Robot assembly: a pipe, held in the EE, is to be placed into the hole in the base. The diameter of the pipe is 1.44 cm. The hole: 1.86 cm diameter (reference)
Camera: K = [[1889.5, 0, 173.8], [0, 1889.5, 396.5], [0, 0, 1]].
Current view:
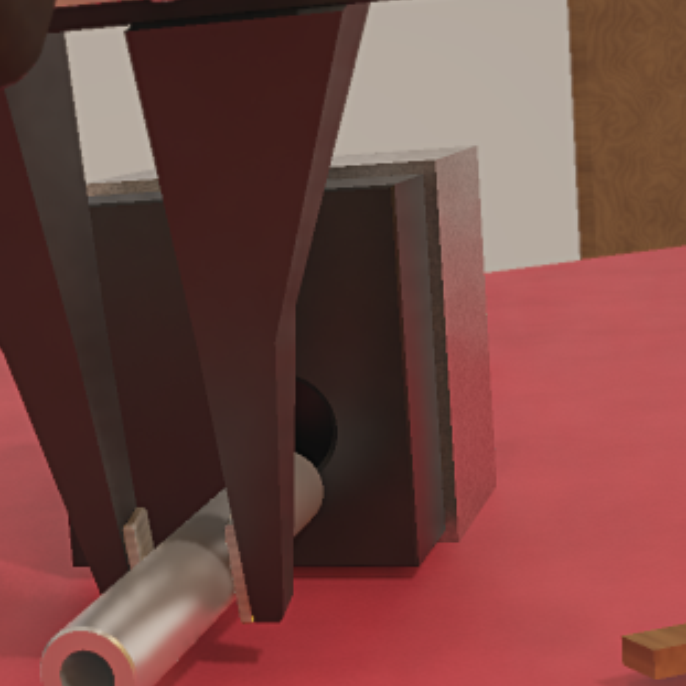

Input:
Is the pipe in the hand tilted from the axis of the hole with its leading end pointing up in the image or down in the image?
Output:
up
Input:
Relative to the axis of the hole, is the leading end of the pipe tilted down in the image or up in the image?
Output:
up
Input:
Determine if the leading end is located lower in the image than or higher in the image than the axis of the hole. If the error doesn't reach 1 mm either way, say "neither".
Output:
lower
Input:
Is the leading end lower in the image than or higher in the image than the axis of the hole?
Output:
lower
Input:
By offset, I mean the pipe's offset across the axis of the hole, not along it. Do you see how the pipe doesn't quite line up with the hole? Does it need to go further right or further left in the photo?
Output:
It needs to go further left.
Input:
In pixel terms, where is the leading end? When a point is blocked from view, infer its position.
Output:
(284, 489)
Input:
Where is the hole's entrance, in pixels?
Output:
(280, 430)
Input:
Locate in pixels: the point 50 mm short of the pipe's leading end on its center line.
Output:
(194, 575)
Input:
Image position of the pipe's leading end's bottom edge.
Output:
(284, 527)
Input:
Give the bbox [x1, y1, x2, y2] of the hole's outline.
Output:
[231, 379, 331, 480]
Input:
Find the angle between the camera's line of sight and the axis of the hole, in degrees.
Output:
19°
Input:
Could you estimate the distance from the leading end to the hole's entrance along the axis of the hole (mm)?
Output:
0.6 mm
